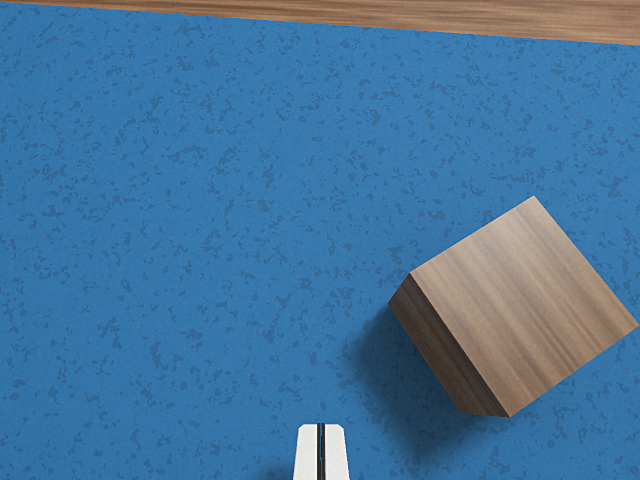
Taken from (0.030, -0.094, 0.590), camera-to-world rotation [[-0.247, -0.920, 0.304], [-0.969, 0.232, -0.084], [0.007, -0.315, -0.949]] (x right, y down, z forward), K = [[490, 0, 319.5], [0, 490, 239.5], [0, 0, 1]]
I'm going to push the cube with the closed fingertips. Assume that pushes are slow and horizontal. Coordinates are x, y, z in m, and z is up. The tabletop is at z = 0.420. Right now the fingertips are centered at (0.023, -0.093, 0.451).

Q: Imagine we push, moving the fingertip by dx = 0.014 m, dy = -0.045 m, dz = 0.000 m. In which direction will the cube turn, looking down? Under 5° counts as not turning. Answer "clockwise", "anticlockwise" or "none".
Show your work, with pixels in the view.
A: The push goes from (320, 431) to (463, 336).
In the view, it goes mostly right.
The center of mass is at (494, 312). Projected to the push's height, it's at (505, 307).
The push's line passes through the center of mass.
Pushing right, through the center of mass, slides it with almost no turn.
Answer: none

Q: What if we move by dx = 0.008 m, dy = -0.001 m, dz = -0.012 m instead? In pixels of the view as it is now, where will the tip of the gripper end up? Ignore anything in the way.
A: (318, 400)

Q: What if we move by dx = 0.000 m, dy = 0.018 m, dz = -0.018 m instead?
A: (261, 444)
